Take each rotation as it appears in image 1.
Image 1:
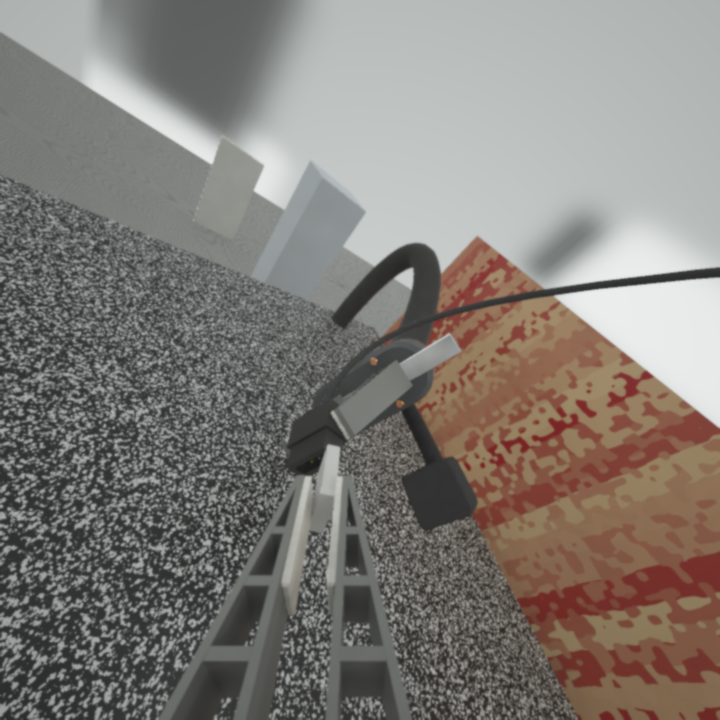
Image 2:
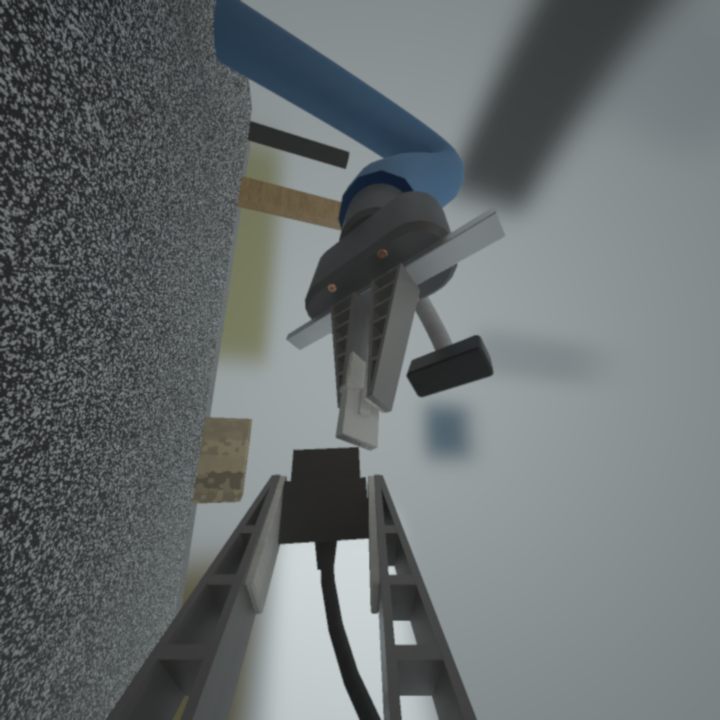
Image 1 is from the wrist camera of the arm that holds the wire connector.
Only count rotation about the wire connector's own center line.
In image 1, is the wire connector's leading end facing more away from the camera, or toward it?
Away
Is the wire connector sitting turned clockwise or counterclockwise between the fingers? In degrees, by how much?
17 degrees clockwise
